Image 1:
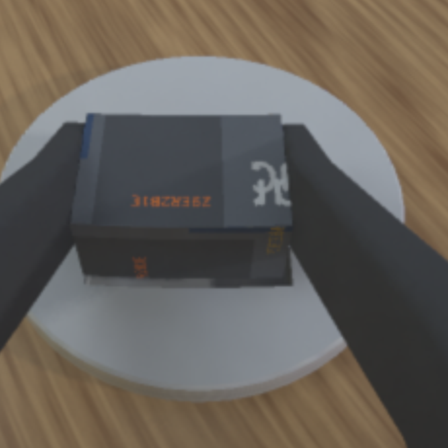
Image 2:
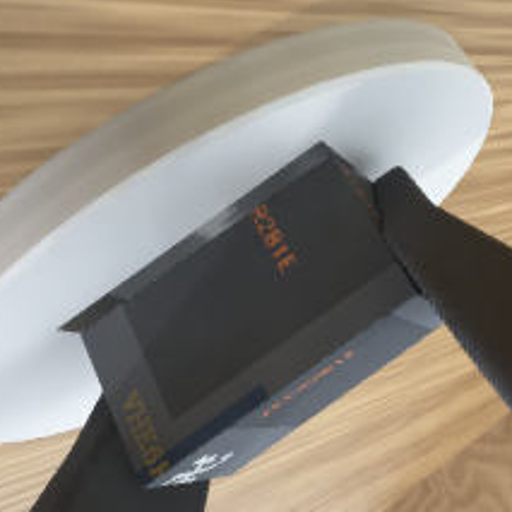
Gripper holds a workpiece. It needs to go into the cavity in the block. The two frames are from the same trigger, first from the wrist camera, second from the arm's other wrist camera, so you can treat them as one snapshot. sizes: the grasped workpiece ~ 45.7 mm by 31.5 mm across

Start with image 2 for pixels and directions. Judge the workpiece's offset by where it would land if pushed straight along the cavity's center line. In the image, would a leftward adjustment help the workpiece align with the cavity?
Yes
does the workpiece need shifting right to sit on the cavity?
no
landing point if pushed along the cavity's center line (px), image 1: x=183, y=227
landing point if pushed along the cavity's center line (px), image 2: x=238, y=247
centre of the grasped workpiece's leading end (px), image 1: x=183, y=223
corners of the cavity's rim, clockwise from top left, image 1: x=97, y=171, x=282, y=172, x=293, y=286, x=83, y=284
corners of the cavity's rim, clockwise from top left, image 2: x=55, y=330, x=321, y=140, x=377, y=186, x=157, y=344
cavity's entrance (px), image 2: x=231, y=251
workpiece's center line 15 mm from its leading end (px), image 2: x=288, y=342
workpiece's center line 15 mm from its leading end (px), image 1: x=182, y=188
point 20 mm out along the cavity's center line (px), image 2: x=291, y=365
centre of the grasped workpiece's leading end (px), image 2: x=243, y=257
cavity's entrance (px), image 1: x=188, y=227
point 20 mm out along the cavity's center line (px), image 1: x=188, y=181
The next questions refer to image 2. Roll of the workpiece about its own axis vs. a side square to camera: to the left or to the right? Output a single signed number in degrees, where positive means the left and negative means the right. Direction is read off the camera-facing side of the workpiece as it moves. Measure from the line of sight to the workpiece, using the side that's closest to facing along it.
15
